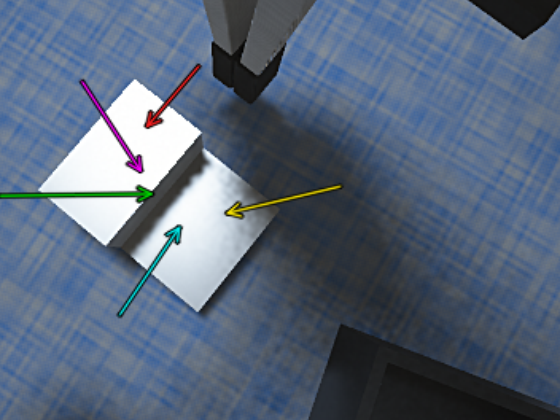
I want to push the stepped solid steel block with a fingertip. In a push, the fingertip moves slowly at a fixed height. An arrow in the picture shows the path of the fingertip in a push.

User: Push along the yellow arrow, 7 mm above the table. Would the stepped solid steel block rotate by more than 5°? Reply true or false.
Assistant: true

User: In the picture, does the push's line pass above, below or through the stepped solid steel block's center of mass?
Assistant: Below it

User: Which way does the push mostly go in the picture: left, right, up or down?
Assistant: left

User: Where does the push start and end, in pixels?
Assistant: From (340, 186) to (227, 212)
